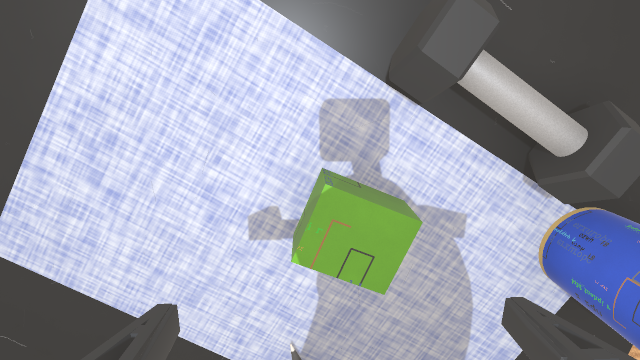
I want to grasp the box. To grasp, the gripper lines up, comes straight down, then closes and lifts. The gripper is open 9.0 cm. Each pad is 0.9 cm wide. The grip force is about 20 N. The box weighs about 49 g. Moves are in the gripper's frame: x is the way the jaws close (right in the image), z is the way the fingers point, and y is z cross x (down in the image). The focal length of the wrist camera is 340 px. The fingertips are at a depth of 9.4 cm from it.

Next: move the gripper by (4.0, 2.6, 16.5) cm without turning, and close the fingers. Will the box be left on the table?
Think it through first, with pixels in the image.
Open fingertips: (312, 203) and (428, 202)
Their height above the table: 1.1 cm
Way in: a finger hits the box at (313, 214).
Answer: Yes
